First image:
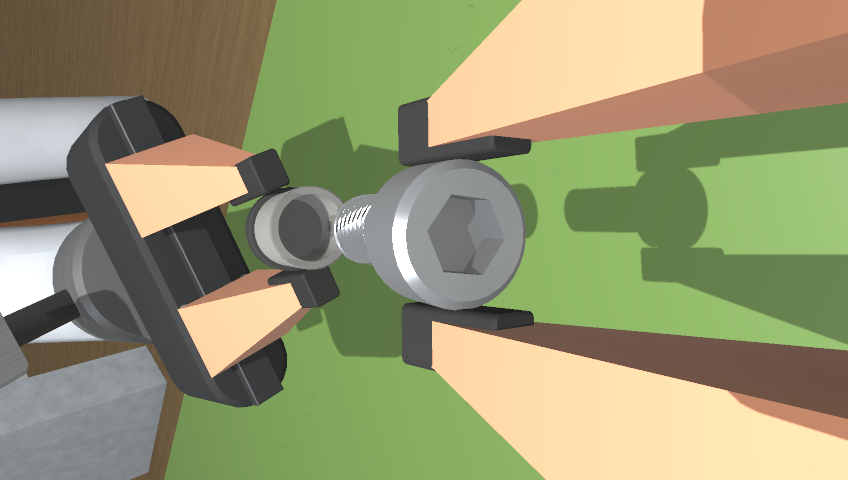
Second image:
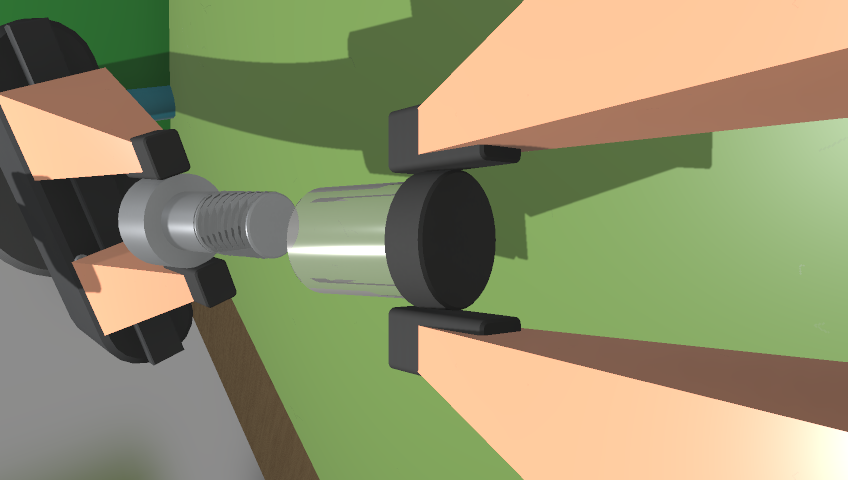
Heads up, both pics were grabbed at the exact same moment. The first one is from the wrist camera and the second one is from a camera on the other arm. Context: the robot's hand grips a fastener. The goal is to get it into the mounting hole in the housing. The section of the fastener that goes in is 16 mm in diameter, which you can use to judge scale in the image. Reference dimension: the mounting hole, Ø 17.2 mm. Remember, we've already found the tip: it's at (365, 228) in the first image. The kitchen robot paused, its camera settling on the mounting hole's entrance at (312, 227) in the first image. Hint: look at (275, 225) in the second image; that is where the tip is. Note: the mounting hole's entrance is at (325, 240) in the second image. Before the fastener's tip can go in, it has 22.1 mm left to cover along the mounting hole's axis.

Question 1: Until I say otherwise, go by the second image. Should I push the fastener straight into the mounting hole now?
Not yet. Tilt the fastener's tail end 2.8° toward the bottom of the picture, pivoting on its tip. Move the fastener 3.4 mm toward the bottom of the picture and 6.3 mm toward the viewer. Then slide it straight in.
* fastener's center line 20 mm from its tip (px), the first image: (399, 231)
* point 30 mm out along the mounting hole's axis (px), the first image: (344, 225)
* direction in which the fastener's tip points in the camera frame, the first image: [-0.42, -0.04, 0.91]
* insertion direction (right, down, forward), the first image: [-0.39, 0.00, 0.92]
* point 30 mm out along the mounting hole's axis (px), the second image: (231, 240)
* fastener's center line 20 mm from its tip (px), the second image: (222, 222)
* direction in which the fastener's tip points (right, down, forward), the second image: [0.80, 0.05, -0.60]
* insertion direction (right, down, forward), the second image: [0.81, 0.00, -0.59]
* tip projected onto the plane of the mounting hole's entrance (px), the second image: (346, 223)
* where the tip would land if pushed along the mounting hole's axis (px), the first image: (339, 230)

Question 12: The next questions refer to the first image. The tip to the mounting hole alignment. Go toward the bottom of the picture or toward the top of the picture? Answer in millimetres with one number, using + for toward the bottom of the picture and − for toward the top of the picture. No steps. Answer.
-0.6
